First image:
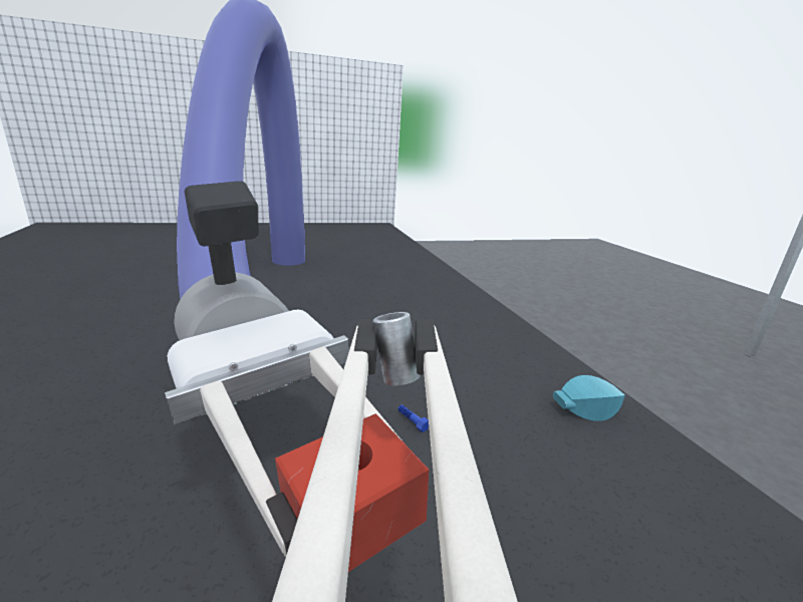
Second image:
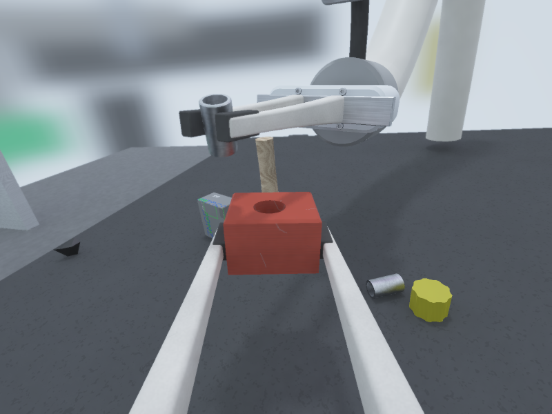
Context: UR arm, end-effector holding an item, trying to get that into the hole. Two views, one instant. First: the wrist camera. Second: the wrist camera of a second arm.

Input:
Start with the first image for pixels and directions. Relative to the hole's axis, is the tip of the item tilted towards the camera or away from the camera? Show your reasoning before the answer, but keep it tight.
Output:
If it were straight, the item would be seen about 54° from end-on
It's seen about 70° from end-on
Its rear end leans 70 - 54 = 16° away from the camera, so its tip points towards the camera
Final answer: Towards
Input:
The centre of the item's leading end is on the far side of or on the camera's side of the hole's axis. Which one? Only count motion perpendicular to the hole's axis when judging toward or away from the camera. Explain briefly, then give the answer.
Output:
The first image: tip at (402, 378), hole at (351, 455)
The second image: tip at (223, 149), hole at (269, 206)
Let g be the gap along the axis, d the offset away from the first image's camera, and s the offset to the right in the first image
s ≈ 19.7 mm
In the first image it looks 24.7 mm out along the axis: 0.69 g + 0.72 d - 0.06 s = 24.7
In the second image it looks 27.2 mm out along the axis: 0.91 g - 0.35 d + 0.21 s = 27.2
Solving: g = 28.6 mm, d = 8.5 mm
Final answer: Far side
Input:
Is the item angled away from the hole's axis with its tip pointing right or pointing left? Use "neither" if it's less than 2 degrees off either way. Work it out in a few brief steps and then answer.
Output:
Tip at (402, 378)
20 mm back along its center line: (392, 326)
If it were straight, that would be at (402, 331)
The difference has a component of 8.7 px left
At about 2.81 px/mm, that's 8.7 / 2.81 = 3.1 mm
Its rear end leans asin(3.1 / 20) = 9° that way, so its tip points right
Final answer: Right
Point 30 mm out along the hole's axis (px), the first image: (347, 391)
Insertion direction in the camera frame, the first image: [-0.01, 0.90, 0.43]
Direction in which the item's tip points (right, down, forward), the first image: [0.17, 0.97, 0.17]
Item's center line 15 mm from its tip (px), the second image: (218, 119)
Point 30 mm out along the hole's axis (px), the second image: (268, 146)
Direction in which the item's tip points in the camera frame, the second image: [0.01, 0.73, 0.68]
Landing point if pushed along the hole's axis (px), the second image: (227, 205)
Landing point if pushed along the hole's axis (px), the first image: (401, 436)
